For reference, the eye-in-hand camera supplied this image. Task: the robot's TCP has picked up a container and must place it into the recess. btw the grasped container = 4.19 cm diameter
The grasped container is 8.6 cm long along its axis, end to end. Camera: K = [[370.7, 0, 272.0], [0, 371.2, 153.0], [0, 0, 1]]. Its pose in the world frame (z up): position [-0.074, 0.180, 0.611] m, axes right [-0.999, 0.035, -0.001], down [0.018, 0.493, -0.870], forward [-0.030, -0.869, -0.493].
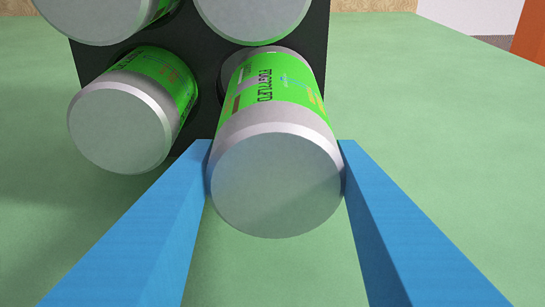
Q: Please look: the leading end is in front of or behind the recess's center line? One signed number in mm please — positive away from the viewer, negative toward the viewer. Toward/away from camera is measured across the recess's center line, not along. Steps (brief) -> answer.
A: Leading end at [272, 87], recess at [259, 91]
Gap along the axis ≈ 6.5 mm
Pushed straight in, it lands at [272, 83]
Its miss has a component of 9.1 px toward the viewer
Scale that way ≈ 1.88 px/mm
Offset = 9.1 / 1.88 = 4.8 mm
=> -4.8
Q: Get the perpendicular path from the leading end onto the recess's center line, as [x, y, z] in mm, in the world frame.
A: [6.5, -0.3, -4.4]
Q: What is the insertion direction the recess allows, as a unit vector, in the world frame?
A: [-0.04, -1.00, 0.00]
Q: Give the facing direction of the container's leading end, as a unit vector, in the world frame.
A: [-0.02, -1.00, 0.01]
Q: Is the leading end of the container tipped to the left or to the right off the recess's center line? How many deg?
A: Left, 1°
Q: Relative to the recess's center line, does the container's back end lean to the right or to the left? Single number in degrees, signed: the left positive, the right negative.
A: -1
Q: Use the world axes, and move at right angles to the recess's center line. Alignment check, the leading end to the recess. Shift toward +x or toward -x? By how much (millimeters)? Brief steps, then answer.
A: Move to the right ≈ -6.2 mm, along [-1.00, 0.04, -0.07]
Move away from the viewer ≈ 4.9 mm, along [0.07, 0.00, -1.00]
x: -6.2 × -1.0 + 4.9 × 0.07 = 6.5 mm
=> +x, 6.5 mm
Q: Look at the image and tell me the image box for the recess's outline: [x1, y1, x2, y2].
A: [215, 46, 304, 131]
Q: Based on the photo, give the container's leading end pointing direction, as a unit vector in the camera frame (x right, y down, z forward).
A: [-0.01, -0.50, 0.86]
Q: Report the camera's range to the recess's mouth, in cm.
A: 19.3 cm
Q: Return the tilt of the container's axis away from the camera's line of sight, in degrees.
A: 20°
